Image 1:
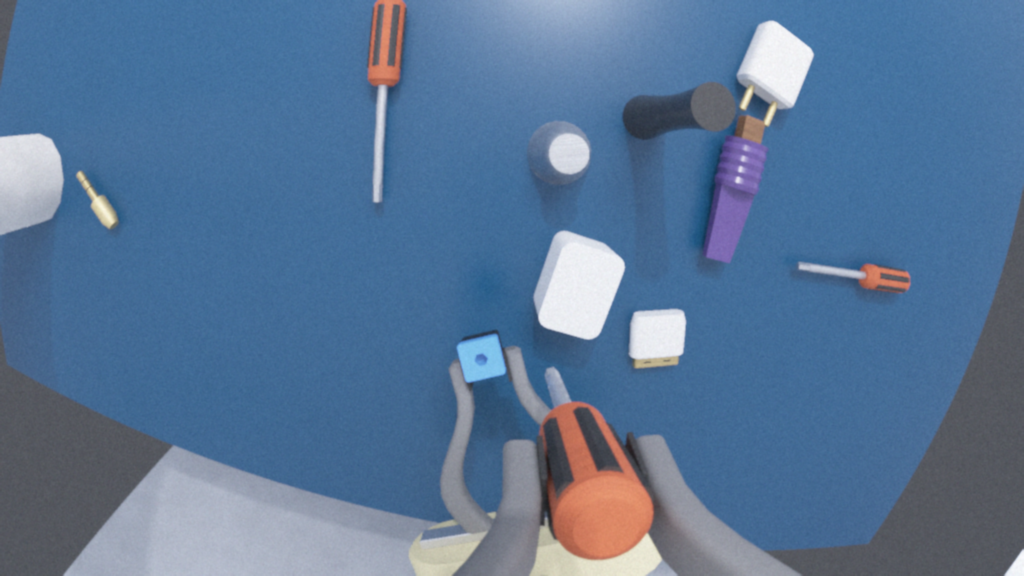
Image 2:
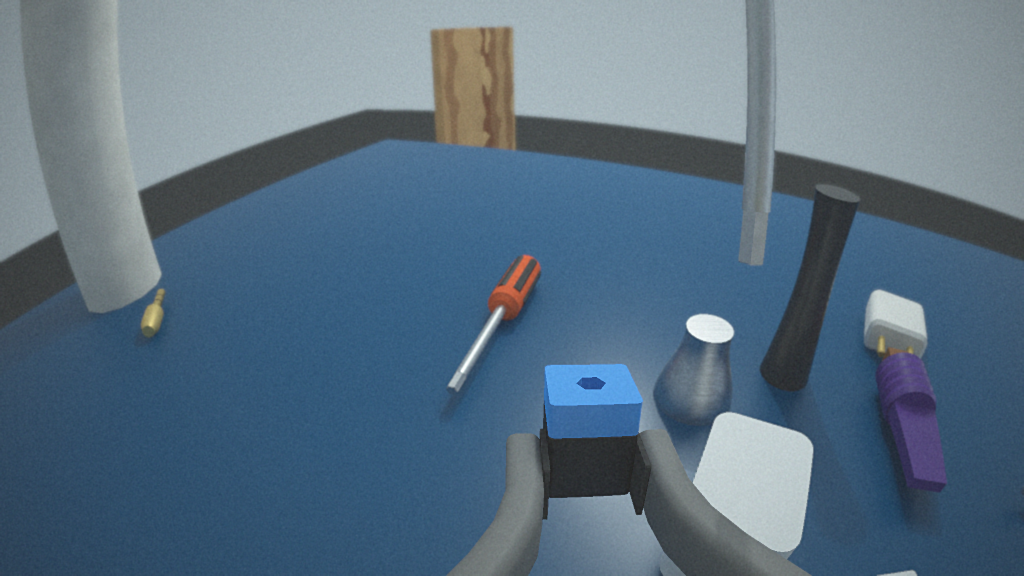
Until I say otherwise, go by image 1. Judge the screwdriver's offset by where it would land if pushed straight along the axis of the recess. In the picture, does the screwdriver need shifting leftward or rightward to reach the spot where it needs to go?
It needs shifting leftward.
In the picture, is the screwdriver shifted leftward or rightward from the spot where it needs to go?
It's shifted rightward.
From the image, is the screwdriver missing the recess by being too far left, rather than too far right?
No
